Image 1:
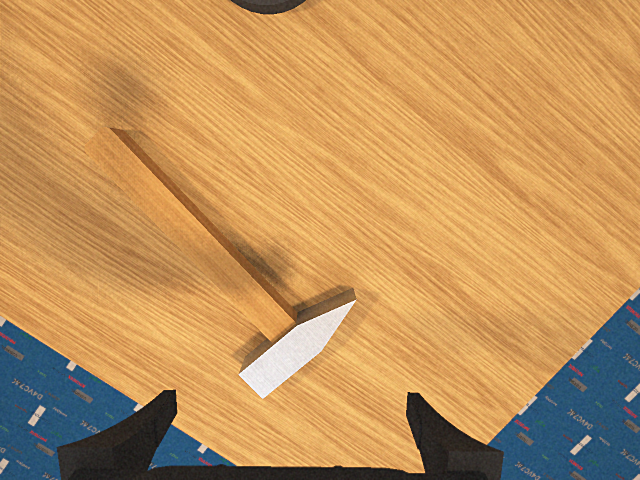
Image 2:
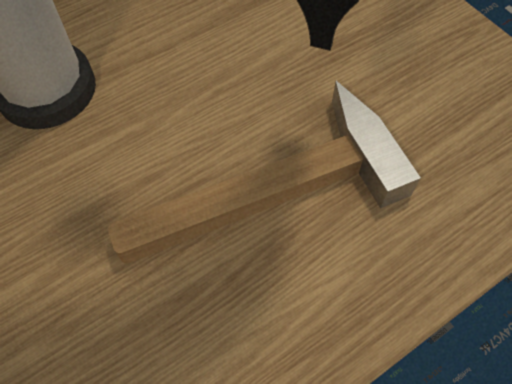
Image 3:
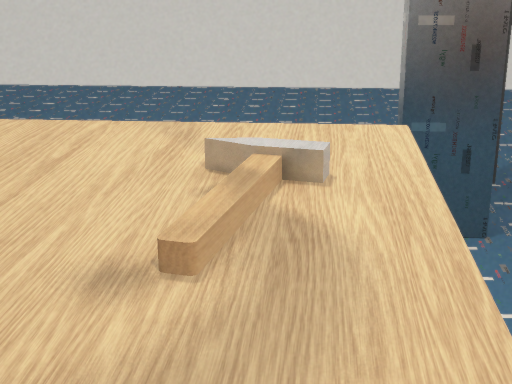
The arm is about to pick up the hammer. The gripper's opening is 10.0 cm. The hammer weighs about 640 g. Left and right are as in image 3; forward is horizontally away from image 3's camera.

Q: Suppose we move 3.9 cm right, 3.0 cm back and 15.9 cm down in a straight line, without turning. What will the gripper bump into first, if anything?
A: The hammer
